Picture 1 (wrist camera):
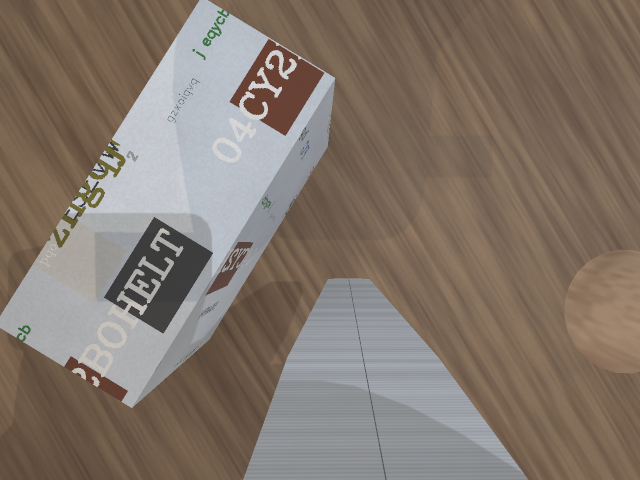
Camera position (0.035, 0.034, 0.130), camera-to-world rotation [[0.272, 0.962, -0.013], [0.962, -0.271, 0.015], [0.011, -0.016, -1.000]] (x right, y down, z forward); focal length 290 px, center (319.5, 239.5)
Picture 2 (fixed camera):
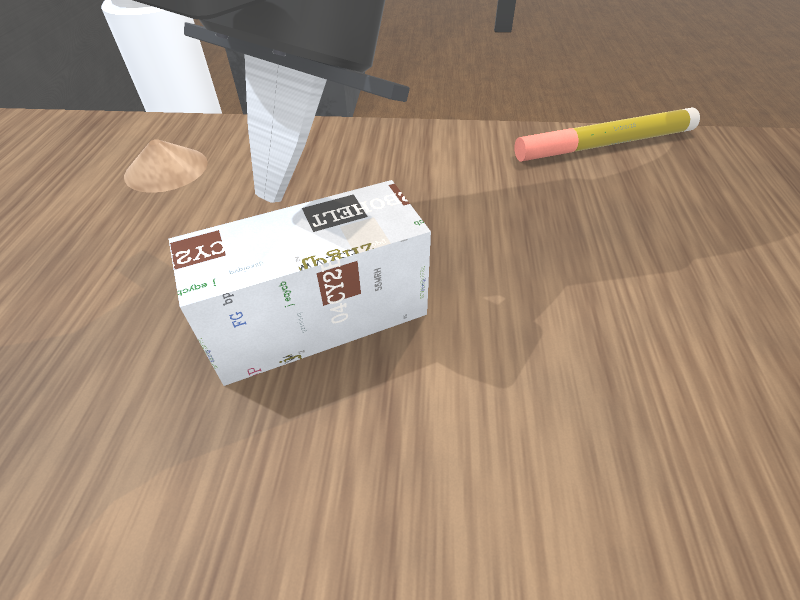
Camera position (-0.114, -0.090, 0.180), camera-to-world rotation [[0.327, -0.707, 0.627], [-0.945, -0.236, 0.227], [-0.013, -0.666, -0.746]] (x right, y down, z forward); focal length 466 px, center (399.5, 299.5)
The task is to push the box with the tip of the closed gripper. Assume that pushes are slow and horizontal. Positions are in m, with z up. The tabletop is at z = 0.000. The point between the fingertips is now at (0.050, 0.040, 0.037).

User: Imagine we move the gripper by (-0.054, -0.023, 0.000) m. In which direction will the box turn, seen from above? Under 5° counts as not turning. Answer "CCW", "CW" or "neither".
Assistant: CCW
